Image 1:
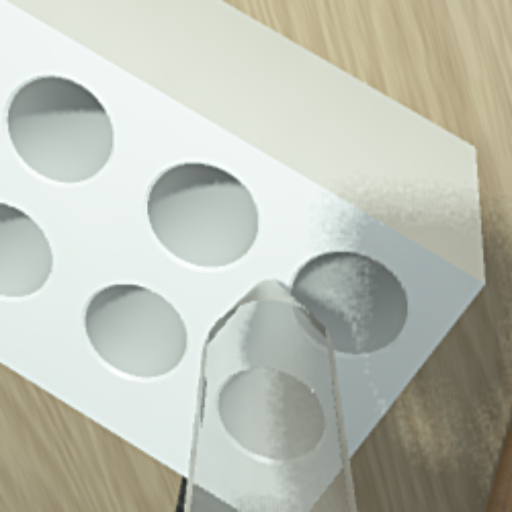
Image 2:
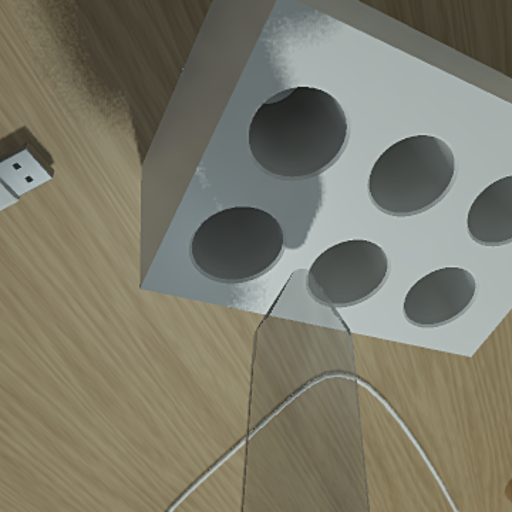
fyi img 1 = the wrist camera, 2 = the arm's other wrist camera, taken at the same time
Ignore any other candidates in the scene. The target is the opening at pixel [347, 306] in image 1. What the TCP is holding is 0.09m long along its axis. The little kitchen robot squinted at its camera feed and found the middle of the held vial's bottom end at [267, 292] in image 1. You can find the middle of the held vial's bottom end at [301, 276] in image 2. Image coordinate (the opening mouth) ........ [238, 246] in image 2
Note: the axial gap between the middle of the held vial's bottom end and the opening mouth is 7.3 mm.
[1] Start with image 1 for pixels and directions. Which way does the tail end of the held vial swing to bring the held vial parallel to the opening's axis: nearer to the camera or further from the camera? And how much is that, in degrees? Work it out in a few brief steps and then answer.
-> If it were straight, the held vial would be seen about 37° from end-on
It's seen about 32° from end-on
Its tail end leans 37 - 32 = 5° nearer to the camera, so its tip points further from the camera
Answer: 5 deg further
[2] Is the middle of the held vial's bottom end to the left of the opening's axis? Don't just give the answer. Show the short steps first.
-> Tip at [267, 292], opening at [347, 306]
Gap along the axis ≈ 7.3 mm
Pushed straight in, it lands at [275, 269]
Its miss has a component of 79.3 px to the left
Scale that way ≈ 5.46 px/mm
Offset = 79.3 / 5.46 = 14.5 mm
Answer: yes
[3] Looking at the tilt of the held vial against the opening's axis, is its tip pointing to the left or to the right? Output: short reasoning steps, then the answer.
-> Tip at [267, 292]
30 mm back along its center line: [268, 411]
If it were straight, that would be at [222, 417]
The difference has a component of 43.3 px to the right
At about 7.1 px/mm, that's 43.3 / 7.1 = 6.1 mm
Its tail end leans asin(6.1 / 30) = 12° that way, so its tip points to the left
Answer: left
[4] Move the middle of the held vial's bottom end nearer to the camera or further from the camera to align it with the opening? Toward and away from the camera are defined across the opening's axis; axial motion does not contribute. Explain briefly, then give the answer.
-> Image 1: tip at [267, 292], opening at [347, 306]
Image 2: tip at [301, 276], opening at [238, 246]
Let g be the gap along the axis, d the offset away from image 1's camera, and s the offset to the right in image 1
s ≈ -14.5 mm
In image 1 it looks 1.2 mm out along the axis: 0.59 g + 0.81 d + 0.06 s = 1.2
In image 2 it looks 10.2 mm out along the axis: 0.64 g - 0.73 d - 0.24 s = 10.2
Solving: g = 7.3 mm, d = -2.8 mm
Answer: further
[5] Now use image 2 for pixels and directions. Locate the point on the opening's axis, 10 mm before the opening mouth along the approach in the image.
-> [244, 274]
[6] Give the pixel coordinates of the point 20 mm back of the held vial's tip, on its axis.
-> [302, 347]
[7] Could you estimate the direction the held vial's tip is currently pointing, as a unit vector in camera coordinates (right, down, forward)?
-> [-0.01, -0.57, 0.82]
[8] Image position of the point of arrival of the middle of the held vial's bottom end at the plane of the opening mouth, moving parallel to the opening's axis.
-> [295, 256]
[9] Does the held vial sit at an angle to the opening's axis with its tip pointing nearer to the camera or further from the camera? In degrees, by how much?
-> 1 deg nearer
